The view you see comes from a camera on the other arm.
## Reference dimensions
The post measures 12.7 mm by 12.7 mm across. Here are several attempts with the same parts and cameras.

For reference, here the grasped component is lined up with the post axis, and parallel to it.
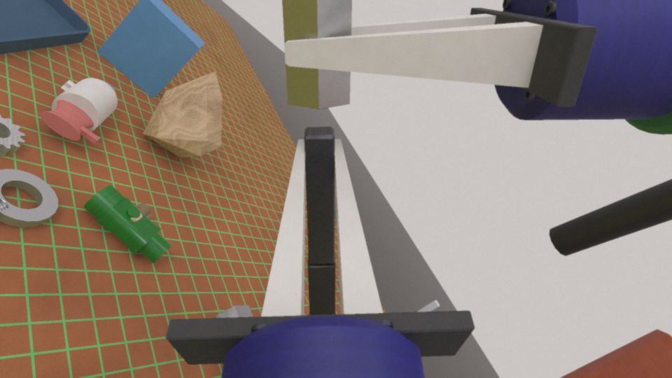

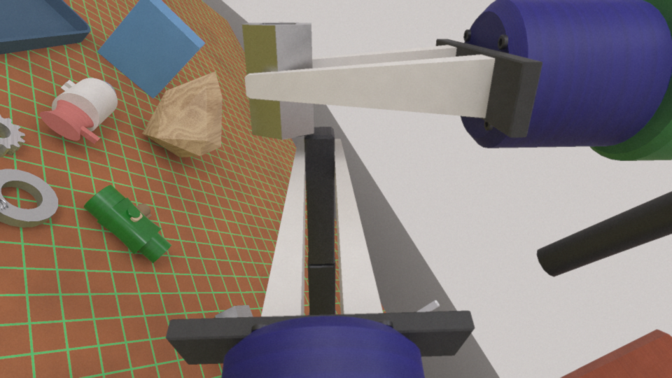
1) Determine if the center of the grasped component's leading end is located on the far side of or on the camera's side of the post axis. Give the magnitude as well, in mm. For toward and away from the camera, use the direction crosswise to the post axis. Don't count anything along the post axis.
Camera's side, 2.8 mm

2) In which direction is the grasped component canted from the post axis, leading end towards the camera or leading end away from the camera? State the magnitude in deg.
Towards, 3.0°

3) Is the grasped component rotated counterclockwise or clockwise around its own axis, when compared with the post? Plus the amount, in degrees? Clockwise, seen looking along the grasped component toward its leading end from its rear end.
Counterclockwise, 0.9°
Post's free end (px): [319, 130]
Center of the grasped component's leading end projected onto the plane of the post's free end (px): [284, 134]
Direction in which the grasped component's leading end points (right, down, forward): [0.00, 0.91, 0.43]

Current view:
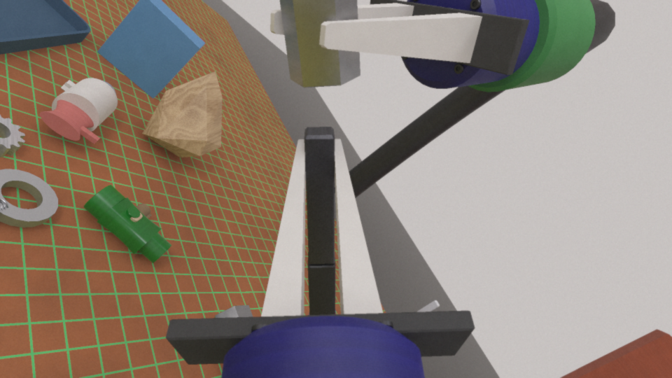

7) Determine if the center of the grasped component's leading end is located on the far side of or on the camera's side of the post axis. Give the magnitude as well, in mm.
Camera's side, 0.1 mm

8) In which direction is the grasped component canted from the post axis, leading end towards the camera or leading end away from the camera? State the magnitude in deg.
Away, 2.4°

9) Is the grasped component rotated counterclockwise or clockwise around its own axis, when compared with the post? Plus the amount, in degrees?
Counterclockwise, 23.4°
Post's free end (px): [319, 130]
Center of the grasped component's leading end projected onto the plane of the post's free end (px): [325, 130]
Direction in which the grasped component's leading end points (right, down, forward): [0.08, 0.86, 0.51]

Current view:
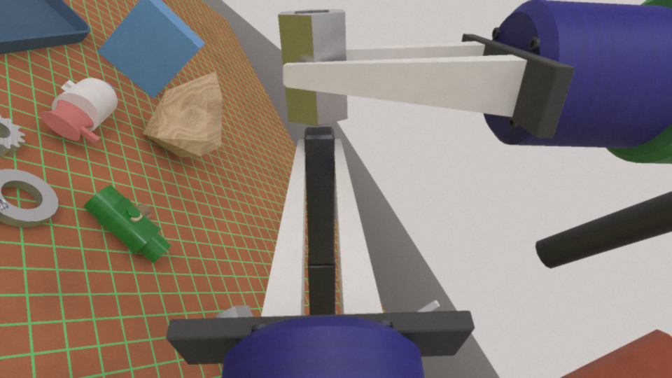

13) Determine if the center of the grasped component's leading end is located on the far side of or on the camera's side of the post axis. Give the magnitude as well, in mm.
Far side, 3.6 mm

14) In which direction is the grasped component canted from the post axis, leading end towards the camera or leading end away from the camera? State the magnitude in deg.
Away, 0.3°

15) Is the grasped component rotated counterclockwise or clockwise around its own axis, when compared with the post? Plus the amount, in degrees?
0.0°
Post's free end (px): [319, 130]
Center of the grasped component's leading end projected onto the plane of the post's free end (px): [318, 128]
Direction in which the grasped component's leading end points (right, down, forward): [0.04, 0.88, 0.48]

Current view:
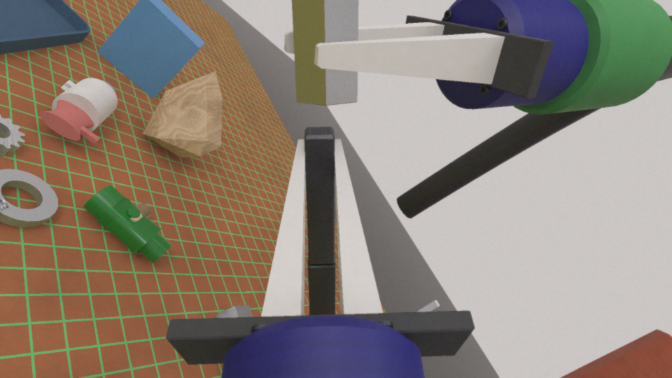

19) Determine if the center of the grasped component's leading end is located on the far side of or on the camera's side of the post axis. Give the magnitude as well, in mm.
Far side, 3.1 mm

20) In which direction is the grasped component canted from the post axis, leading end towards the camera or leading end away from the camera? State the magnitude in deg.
Towards, 5.5°

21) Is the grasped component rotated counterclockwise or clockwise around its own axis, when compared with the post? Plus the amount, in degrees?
Clockwise, 3.0°
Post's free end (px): [319, 130]
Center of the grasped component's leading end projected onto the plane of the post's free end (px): [327, 128]
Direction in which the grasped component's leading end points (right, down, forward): [0.01, 0.92, 0.39]

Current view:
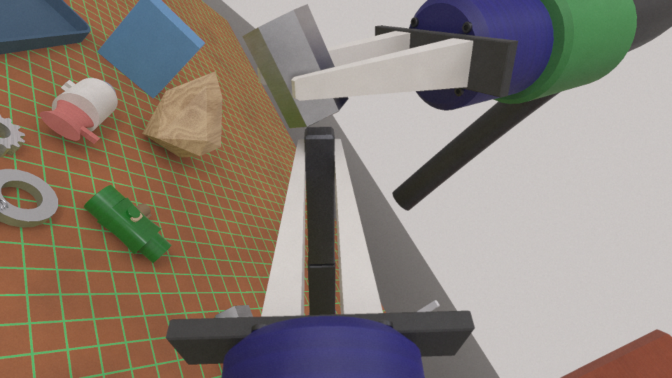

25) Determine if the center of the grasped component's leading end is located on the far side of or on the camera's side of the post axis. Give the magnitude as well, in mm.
Far side, 3.8 mm

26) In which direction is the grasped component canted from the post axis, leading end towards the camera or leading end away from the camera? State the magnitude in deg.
Towards, 4.0°
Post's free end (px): [319, 130]
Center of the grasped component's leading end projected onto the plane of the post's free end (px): [319, 127]
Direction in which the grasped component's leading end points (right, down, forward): [0.41, 0.83, 0.39]

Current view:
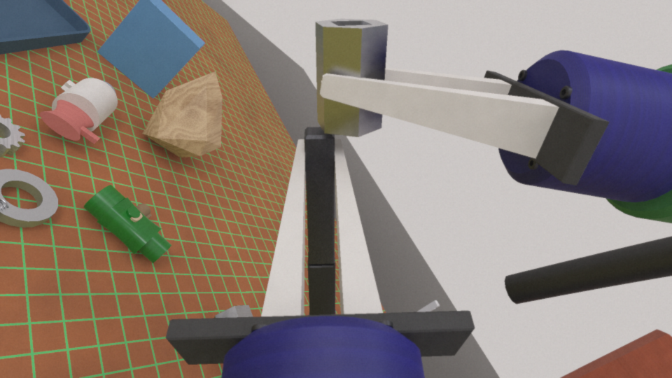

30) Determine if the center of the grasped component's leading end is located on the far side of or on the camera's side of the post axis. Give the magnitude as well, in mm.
Far side, 1.2 mm

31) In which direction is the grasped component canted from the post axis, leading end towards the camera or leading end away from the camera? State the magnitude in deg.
Away, 1.8°

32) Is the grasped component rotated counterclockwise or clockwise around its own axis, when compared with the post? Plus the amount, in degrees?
Counterclockwise, 11.3°
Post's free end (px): [319, 130]
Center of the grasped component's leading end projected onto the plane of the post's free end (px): [348, 129]
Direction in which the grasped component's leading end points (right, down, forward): [0.00, 0.87, 0.50]

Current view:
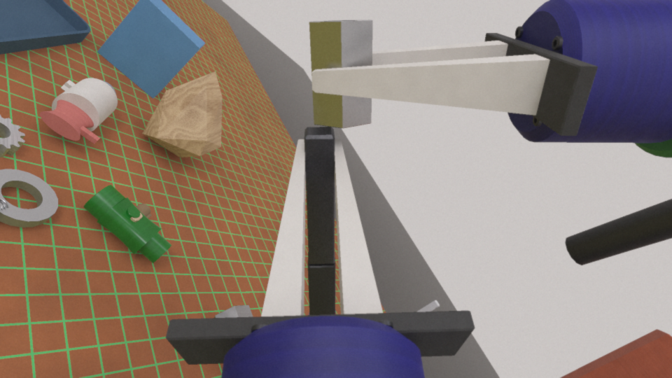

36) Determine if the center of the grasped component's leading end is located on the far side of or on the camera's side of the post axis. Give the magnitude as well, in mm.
Far side, 8.4 mm

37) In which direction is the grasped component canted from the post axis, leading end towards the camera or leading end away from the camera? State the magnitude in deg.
Towards, 3.8°

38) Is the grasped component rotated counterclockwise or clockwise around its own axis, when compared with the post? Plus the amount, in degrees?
Clockwise, 2.7°
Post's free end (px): [319, 130]
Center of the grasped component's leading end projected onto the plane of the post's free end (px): [342, 124]
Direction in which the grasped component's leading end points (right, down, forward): [0.02, 0.91, 0.41]
